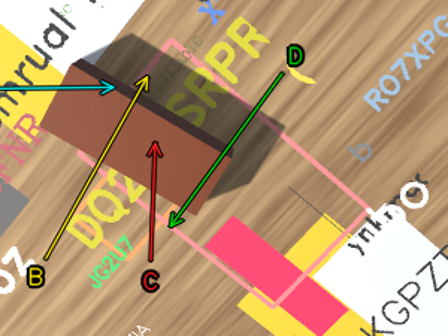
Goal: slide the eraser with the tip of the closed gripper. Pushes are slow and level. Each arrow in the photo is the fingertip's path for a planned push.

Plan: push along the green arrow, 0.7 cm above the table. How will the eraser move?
It slides, and turns clockwise by about 55° (seen from above).
